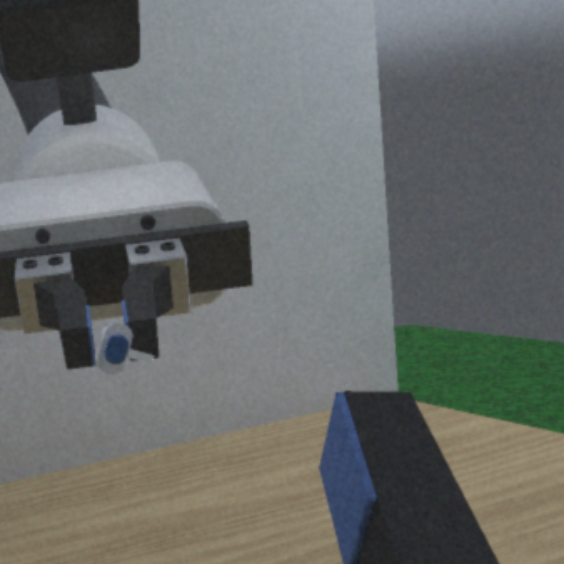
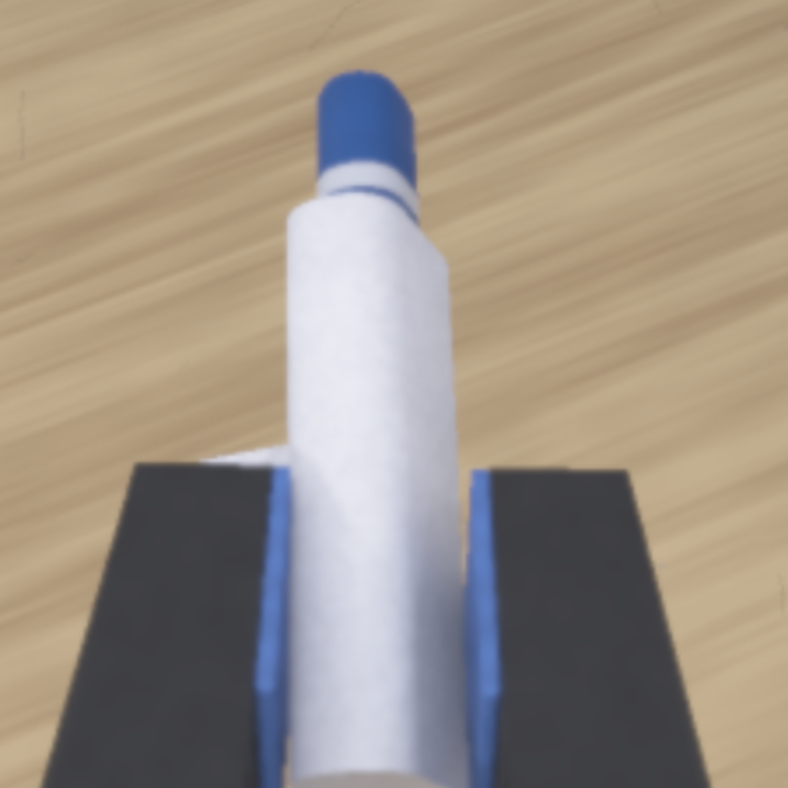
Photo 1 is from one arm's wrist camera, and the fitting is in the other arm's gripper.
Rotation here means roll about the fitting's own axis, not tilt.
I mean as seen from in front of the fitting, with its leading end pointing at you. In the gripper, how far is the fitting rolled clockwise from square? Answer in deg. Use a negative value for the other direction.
23
